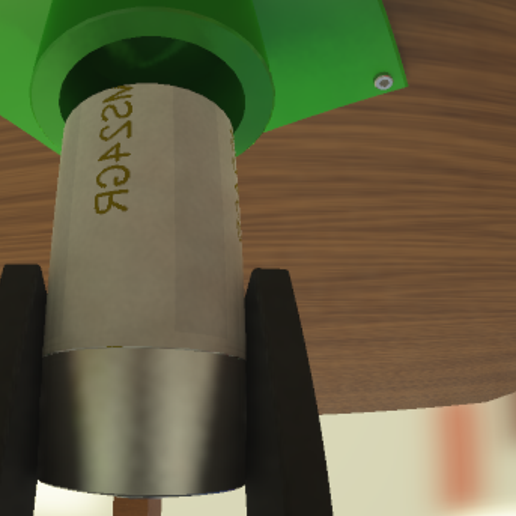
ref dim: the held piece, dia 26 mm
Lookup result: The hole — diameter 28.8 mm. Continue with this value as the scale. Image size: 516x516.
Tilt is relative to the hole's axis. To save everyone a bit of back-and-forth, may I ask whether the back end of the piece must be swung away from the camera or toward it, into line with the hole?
Toward
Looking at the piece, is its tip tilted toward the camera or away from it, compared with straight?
toward
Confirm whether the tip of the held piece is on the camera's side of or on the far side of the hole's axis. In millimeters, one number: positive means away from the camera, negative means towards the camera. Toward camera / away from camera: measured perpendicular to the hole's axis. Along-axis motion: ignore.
2.5
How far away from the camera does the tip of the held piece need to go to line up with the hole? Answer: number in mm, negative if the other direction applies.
-2.5
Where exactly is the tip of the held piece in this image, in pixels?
[148, 137]
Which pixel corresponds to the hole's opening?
[152, 109]
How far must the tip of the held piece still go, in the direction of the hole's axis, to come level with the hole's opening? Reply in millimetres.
3.8 mm
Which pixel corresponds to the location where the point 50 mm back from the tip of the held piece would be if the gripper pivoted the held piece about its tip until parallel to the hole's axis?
[140, 486]
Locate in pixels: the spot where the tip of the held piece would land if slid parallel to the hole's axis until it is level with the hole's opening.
[148, 120]
